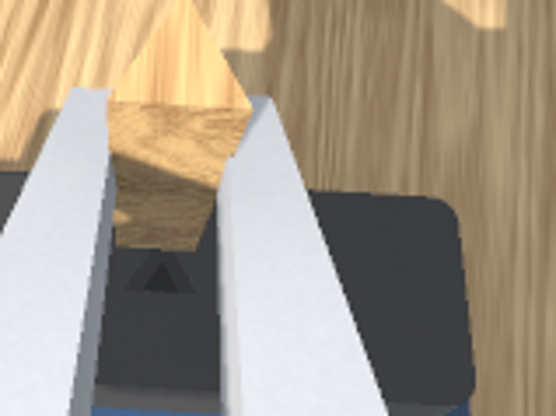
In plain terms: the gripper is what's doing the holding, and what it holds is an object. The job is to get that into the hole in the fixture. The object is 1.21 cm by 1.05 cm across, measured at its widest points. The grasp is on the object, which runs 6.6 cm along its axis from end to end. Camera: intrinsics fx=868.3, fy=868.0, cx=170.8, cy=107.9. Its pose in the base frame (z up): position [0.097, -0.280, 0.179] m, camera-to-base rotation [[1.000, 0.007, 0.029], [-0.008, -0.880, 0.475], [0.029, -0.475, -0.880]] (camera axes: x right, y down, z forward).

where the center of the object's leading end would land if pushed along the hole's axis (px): (154, 282)
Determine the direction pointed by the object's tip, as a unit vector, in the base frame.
[-0.02, 0.16, -0.99]
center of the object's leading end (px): (156, 226)
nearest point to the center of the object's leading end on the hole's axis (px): (165, 213)
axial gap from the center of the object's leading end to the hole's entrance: 29.2 mm
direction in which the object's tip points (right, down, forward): [-0.05, 0.33, 0.94]
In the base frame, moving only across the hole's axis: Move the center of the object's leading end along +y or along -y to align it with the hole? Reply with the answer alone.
+y
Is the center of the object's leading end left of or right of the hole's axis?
left
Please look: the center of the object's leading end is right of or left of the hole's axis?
left
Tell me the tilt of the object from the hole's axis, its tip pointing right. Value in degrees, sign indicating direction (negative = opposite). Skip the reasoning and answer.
-1
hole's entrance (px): (161, 271)
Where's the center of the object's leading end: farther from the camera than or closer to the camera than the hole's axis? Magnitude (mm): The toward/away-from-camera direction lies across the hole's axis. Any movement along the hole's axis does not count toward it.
2.1 mm closer
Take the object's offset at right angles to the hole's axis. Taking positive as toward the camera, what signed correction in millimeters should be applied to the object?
-2.1 mm
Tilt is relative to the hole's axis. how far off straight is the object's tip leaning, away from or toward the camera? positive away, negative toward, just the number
+9°
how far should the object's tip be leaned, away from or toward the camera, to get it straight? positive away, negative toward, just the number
-9°
